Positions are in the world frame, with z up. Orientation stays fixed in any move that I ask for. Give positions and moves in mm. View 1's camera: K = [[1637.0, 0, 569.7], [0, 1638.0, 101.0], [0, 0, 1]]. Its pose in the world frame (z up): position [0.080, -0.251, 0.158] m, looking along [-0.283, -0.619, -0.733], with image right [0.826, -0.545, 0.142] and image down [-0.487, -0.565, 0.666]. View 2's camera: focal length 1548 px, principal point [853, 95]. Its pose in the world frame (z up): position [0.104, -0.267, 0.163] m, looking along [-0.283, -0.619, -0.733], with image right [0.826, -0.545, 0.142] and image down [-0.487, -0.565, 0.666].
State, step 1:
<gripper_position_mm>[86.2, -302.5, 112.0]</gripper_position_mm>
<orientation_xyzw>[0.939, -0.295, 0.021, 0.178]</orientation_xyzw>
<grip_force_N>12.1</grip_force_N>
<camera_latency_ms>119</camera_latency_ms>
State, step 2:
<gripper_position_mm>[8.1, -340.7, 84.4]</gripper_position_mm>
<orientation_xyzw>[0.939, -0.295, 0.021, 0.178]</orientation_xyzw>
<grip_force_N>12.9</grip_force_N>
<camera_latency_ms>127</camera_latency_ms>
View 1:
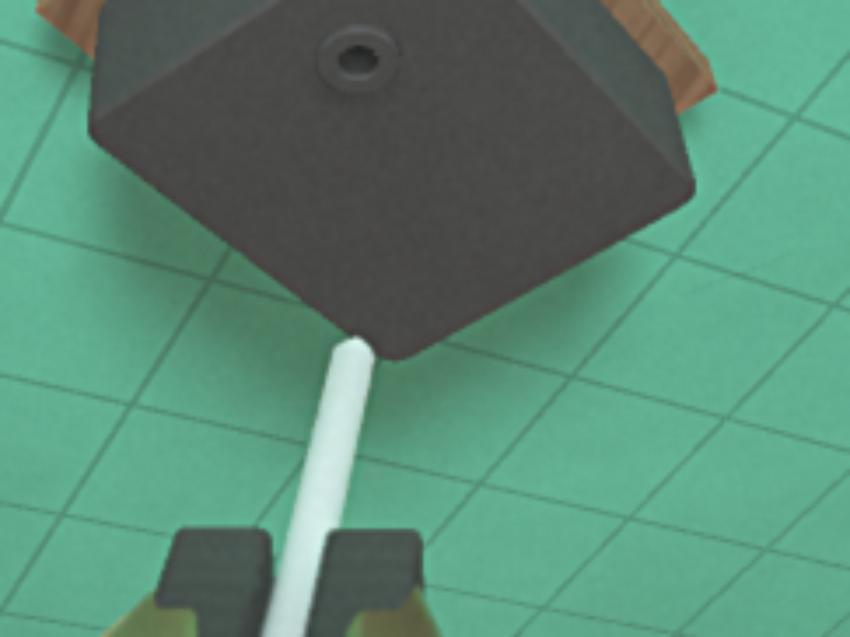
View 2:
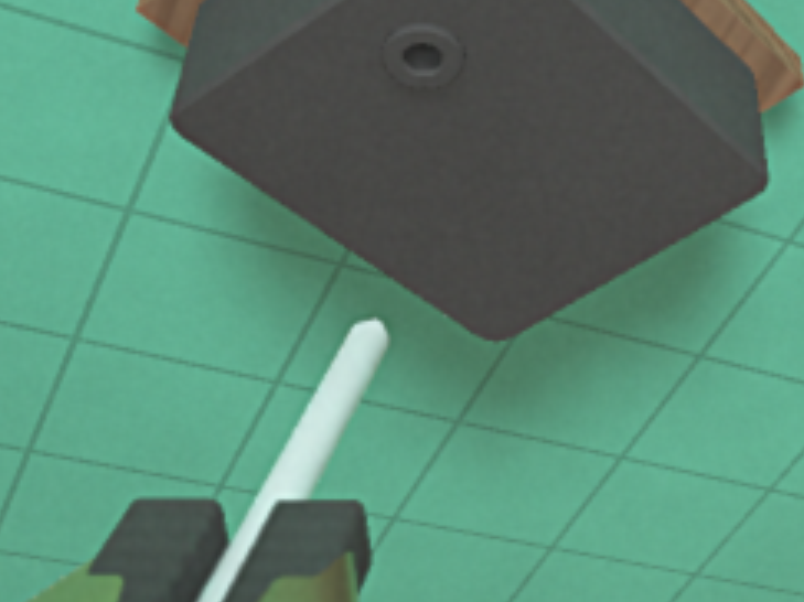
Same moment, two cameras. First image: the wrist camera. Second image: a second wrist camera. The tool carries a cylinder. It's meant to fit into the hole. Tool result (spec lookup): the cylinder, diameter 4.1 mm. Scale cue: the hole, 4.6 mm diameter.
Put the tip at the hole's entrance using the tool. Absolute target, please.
[10.0, -342.0, 41.4]
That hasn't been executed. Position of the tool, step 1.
[86.2, -302.5, 112.0]
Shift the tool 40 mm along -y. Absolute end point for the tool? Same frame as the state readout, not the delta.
[8.1, -380.7, 84.4]
